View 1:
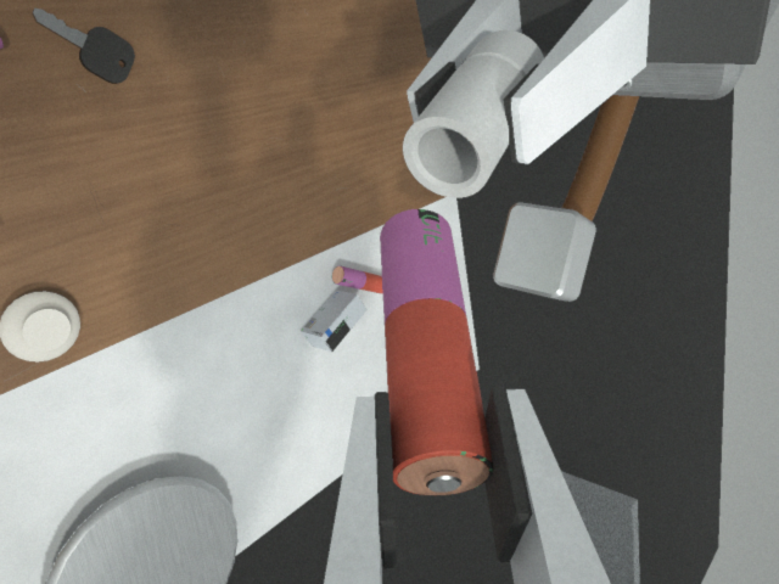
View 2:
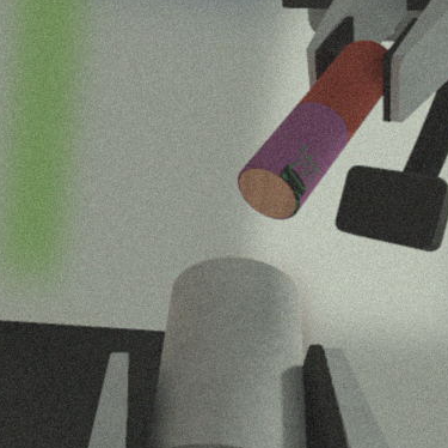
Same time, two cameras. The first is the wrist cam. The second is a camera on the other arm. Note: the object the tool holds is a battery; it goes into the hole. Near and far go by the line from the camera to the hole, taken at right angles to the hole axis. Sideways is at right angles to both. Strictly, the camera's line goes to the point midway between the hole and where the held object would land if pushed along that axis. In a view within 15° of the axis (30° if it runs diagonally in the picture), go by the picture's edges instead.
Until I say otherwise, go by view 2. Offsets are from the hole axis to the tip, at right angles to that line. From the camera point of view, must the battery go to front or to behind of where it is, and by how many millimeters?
To front, 0.9 mm
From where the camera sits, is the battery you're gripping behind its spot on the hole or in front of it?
Behind
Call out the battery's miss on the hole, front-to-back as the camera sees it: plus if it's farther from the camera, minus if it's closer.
+0.9 mm
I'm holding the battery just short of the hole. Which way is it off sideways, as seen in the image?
Right.
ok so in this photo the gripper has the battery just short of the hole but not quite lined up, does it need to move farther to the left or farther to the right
farther to the left
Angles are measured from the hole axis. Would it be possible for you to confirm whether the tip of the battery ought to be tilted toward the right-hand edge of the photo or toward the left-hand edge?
It ought to be tilted toward the right-hand edge.
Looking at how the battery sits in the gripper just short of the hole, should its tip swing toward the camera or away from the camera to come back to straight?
Its tip should swing 4.0° toward the camera.
